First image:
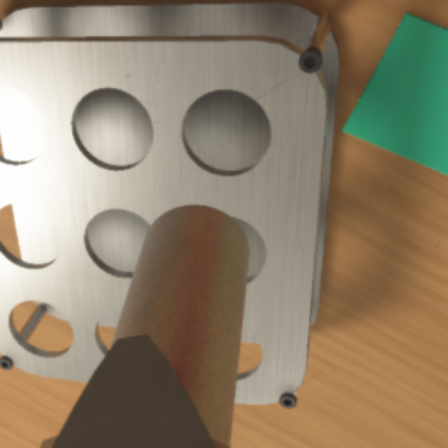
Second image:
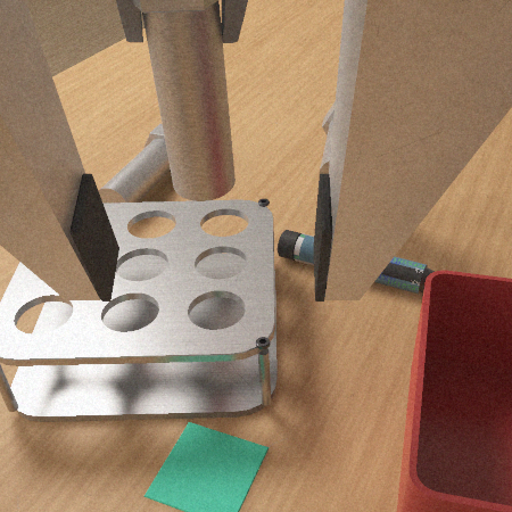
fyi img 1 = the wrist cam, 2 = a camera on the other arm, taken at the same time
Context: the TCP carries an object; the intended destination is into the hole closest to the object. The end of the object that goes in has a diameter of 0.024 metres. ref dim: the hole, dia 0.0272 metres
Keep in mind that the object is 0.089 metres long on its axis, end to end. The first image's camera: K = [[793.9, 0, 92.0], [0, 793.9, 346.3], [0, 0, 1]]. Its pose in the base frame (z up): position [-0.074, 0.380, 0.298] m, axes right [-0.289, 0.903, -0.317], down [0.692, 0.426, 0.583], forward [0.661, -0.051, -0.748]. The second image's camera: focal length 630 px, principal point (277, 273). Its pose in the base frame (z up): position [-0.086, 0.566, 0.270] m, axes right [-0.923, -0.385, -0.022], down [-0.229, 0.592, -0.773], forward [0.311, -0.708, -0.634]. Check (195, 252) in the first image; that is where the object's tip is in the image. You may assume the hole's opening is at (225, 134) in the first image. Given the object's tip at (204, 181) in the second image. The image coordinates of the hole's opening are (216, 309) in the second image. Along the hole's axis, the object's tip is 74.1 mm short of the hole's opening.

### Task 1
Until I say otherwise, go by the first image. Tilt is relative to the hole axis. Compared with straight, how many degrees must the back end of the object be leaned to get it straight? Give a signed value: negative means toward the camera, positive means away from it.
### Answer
+2°
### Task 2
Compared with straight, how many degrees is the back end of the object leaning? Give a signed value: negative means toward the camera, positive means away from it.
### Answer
-2°
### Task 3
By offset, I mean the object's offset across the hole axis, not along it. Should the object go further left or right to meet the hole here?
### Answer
left
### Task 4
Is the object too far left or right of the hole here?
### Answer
right
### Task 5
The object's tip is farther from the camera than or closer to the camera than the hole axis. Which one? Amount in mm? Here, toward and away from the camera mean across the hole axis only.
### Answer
4.7 mm closer
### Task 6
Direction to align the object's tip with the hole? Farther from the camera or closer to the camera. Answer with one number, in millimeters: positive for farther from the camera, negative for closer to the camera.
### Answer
4.7
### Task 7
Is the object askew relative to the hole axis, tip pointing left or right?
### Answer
Left
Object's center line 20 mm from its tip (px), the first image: (185, 301)
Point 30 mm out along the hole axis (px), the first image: (204, 176)
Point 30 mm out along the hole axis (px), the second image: (210, 259)
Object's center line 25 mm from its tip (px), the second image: (196, 125)
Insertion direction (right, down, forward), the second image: [0.02, 0.77, 0.63]
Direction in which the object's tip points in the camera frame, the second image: [0.02, 0.69, 0.72]
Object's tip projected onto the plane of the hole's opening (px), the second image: (219, 320)
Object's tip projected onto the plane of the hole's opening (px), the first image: (250, 128)
